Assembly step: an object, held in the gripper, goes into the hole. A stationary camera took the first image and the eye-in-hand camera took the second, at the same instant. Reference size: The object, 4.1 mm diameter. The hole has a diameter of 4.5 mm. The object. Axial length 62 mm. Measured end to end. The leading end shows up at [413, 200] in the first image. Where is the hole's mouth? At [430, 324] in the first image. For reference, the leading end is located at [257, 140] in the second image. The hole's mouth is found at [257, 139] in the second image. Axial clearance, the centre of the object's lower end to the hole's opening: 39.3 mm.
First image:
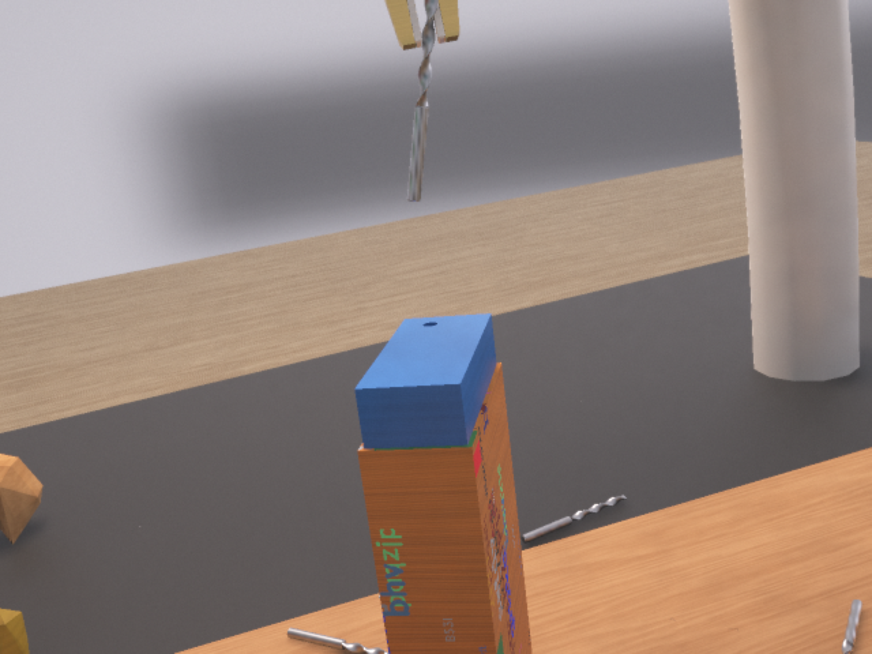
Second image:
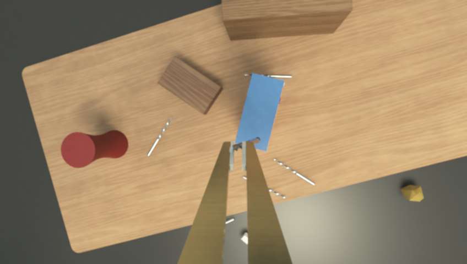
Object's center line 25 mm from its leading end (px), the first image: [421, 115]
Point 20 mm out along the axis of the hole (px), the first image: [422, 262]
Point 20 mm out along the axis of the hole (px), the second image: [257, 141]
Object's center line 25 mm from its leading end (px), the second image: [248, 143]
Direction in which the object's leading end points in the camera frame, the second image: [0.30, -0.05, 0.95]
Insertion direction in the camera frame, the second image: [0.09, -0.04, 1.00]
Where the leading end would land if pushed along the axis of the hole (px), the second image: [257, 137]
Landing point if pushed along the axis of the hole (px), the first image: [429, 326]
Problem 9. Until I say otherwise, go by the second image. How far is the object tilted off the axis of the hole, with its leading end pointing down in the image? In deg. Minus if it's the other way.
-1
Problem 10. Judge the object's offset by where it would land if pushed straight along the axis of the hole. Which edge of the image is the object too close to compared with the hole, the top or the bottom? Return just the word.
top
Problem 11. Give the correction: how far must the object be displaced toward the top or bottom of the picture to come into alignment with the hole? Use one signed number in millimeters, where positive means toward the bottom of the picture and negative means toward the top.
+2 mm
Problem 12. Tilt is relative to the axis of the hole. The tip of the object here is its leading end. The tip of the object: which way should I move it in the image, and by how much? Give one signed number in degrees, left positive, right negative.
12°
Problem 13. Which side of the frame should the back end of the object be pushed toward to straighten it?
Right
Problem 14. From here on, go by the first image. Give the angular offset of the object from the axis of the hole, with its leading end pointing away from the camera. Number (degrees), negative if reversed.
-1
